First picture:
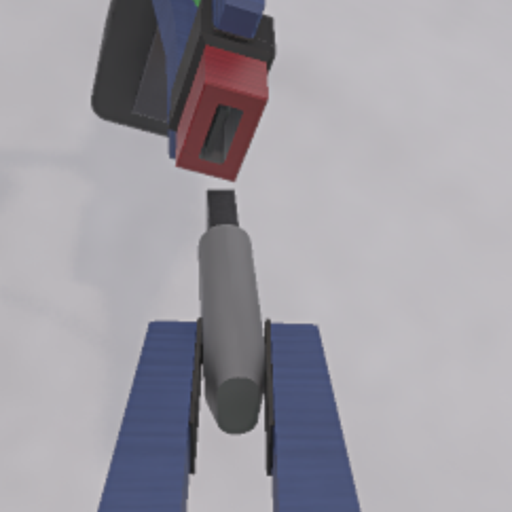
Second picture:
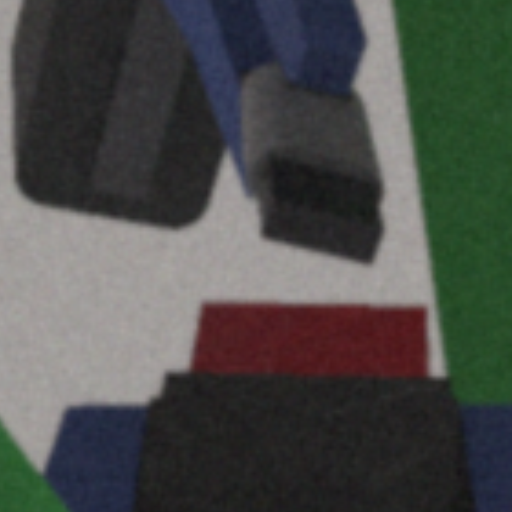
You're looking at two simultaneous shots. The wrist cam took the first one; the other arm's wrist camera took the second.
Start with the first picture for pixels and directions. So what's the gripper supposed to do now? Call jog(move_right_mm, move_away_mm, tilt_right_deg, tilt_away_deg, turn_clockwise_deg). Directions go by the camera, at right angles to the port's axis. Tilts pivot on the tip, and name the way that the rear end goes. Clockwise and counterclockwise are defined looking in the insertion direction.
jog(0.0, 0.0, -3, 5, 17)
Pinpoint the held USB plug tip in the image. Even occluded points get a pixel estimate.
(220, 220)
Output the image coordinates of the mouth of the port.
(220, 134)
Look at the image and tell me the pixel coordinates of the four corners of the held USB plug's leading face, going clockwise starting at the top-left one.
(206, 188), (234, 188), (233, 249), (206, 250)
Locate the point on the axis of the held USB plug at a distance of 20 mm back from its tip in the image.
(227, 296)
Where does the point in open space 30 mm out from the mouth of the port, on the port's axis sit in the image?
(220, 241)
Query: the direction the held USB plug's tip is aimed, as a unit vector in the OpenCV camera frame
[-0.07, -0.61, 0.79]
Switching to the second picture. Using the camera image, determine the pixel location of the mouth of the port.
(314, 360)
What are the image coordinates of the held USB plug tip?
(323, 234)
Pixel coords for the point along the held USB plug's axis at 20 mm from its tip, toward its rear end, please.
(311, 157)
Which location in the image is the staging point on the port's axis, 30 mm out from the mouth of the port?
(324, 211)
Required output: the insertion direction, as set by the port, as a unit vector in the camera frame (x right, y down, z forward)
[-0.04, 0.52, -0.85]
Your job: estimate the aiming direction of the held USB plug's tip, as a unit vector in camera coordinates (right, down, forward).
[0.06, 0.50, -0.87]
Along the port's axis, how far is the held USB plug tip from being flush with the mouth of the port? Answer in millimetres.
24.7 mm
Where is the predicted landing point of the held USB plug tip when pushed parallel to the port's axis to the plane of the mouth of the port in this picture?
(314, 360)
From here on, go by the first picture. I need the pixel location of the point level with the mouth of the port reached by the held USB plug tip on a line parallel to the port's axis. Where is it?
(220, 135)
